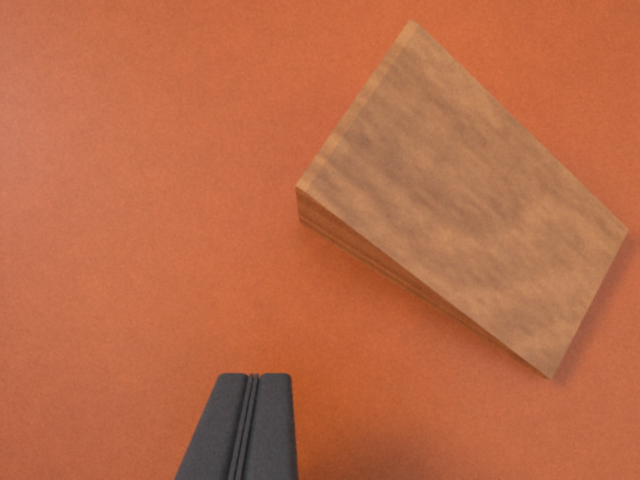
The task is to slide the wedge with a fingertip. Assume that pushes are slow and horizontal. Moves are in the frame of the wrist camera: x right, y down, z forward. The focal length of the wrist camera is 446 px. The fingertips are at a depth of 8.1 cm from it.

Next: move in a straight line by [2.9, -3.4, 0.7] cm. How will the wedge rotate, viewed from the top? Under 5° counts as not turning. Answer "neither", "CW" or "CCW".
neither
